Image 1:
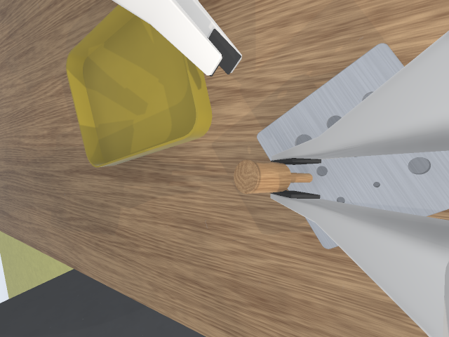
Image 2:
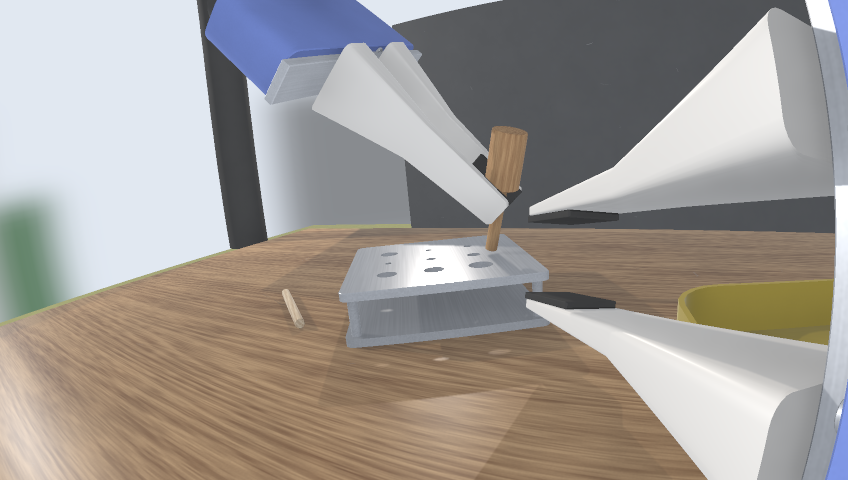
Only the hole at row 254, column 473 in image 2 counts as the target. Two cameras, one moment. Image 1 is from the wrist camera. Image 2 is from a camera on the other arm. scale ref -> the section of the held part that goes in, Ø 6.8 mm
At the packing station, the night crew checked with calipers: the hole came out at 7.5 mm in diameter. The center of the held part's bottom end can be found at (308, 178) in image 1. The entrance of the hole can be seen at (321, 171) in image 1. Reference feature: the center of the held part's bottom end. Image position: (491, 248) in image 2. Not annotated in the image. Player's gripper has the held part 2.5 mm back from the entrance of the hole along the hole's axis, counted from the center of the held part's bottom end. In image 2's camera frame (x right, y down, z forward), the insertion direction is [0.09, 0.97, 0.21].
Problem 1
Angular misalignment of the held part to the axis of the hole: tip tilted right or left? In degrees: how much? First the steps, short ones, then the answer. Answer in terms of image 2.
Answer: Tip at (491, 248)
50 mm back along its center line: (505, 164)
If it were straight, that would be at (484, 159)
The difference has a component of 19.1 px right
At about 1.86 px/mm, that's 19.1 / 1.86 = 10.3 mm
Its rear end leans asin(10.3 / 50) = 12° that way, so its tip points left
Final answer: 12° left
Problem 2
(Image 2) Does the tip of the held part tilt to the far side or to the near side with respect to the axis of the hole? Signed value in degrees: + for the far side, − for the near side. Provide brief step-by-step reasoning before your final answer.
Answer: If it were straight, the held part would be seen about 77° from end-on
It's seen about 63° from end-on
Its rear end leans 77 - 63 = 14° to the near side, so its tip points to the far side
Final answer: 14
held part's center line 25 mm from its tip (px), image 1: (289, 177)
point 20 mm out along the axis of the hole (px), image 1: (316, 175)
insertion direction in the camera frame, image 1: [0.53, -0.15, 0.84]
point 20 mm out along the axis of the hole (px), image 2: (471, 219)
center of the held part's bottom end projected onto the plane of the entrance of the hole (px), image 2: (491, 252)
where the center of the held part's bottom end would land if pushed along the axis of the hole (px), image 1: (309, 177)
